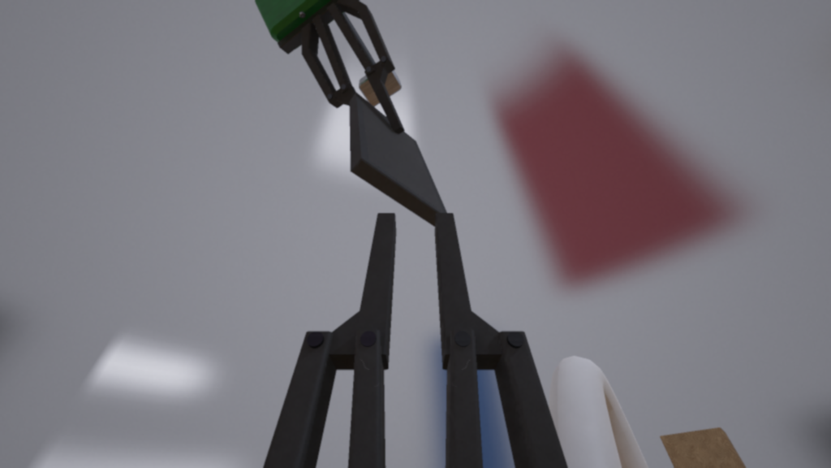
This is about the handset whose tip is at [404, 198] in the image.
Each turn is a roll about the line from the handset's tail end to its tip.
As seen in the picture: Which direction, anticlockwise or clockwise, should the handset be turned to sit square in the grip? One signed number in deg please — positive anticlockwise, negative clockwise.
-18
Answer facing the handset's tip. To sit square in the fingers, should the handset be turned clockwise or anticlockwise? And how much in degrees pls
clockwise, 18°
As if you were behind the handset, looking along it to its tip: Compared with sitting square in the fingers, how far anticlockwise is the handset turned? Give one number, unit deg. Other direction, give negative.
-18
